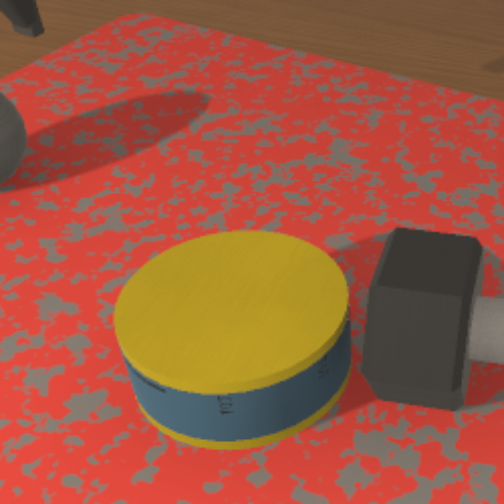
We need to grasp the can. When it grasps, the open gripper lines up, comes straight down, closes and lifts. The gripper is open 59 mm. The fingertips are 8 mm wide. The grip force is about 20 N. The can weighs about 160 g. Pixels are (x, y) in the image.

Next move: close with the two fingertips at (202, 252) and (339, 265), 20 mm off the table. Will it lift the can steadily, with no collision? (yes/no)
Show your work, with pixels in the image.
Way in: clear.
The fingers overlap it by 15 mm from their tips.
They meet a corner or a slope.
That's too steep for friction to hold.
Answer: no
